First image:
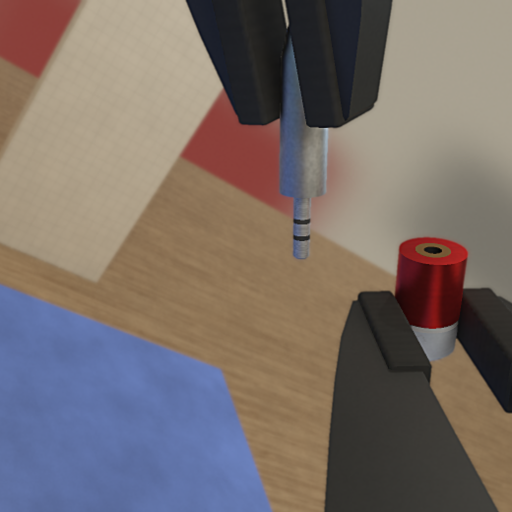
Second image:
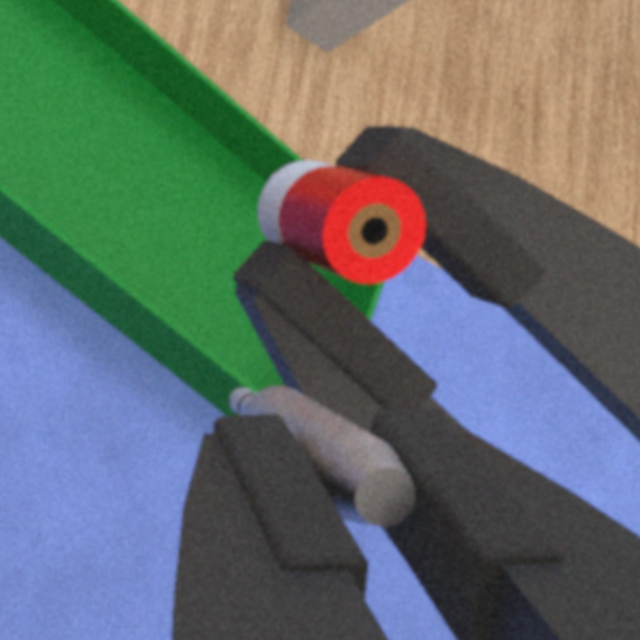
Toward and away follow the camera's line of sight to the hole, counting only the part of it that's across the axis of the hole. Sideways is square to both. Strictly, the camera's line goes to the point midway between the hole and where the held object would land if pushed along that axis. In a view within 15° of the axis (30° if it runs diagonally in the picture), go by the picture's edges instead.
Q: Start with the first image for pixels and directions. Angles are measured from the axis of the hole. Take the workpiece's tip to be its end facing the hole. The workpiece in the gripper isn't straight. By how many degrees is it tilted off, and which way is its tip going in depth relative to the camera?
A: 5.0°, tip toward the camera
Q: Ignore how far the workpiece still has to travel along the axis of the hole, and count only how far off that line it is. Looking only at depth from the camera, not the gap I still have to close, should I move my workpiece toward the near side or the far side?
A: Toward the far side.
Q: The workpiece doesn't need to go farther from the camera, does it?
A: Yes, it does.
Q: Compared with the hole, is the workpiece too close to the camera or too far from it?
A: Too close
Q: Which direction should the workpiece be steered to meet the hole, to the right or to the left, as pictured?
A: It should be steered to the right.
